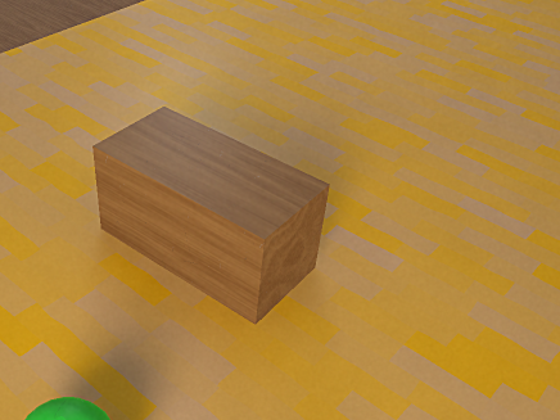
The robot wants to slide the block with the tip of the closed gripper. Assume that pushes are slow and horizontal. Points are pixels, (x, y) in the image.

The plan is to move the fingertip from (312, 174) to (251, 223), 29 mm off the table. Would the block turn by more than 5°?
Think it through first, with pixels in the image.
In the image, it goes mostly left.
The center of mass is at (206, 208).
The push's line passes below the center of mass.
Pushing left, below the center of mass, turns it clockwise.
Answer: Yes.
